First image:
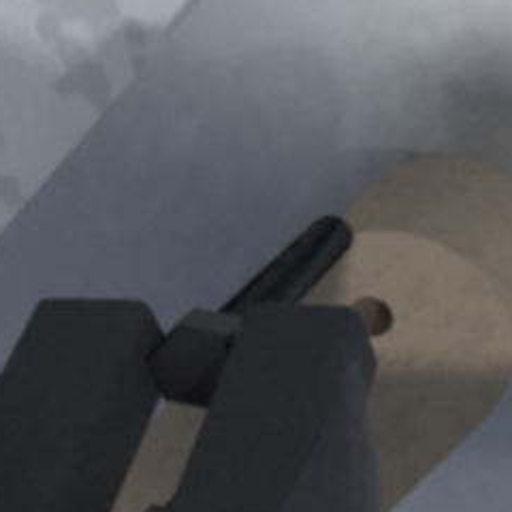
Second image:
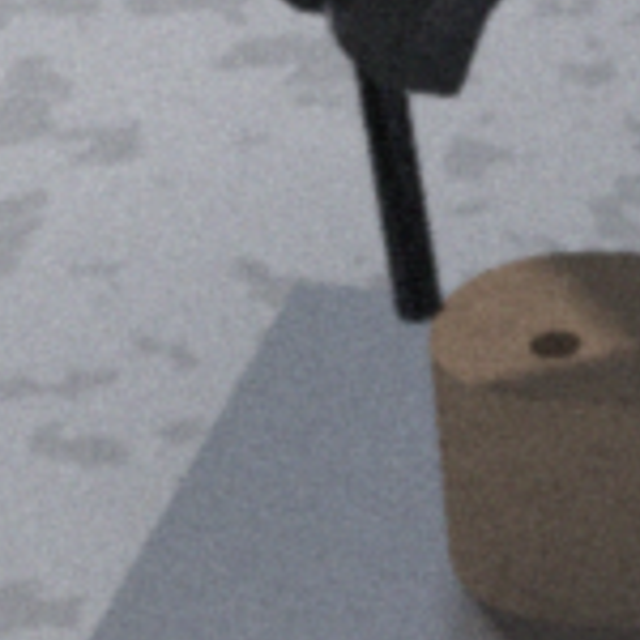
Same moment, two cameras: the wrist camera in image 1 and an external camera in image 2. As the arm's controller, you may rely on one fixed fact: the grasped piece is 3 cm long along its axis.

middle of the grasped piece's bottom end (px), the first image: [332, 234]
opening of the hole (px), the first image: [371, 317]
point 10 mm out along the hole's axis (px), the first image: [336, 364]
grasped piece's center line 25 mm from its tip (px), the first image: [220, 344]
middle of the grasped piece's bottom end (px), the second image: [420, 312]
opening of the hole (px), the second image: [554, 344]
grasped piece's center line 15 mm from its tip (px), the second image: [392, 151]
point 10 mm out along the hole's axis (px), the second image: [546, 240]
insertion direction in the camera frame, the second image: [0.00, 0.88, 0.47]
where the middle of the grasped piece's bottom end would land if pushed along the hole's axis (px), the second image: [427, 391]
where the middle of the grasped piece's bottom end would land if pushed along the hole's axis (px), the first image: [359, 204]

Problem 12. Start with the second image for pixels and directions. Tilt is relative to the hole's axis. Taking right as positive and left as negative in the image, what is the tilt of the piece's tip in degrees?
3°

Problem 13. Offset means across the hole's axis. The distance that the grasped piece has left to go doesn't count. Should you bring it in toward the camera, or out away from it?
Out away from it

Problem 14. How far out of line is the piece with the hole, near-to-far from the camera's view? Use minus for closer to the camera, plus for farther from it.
-5.1 mm
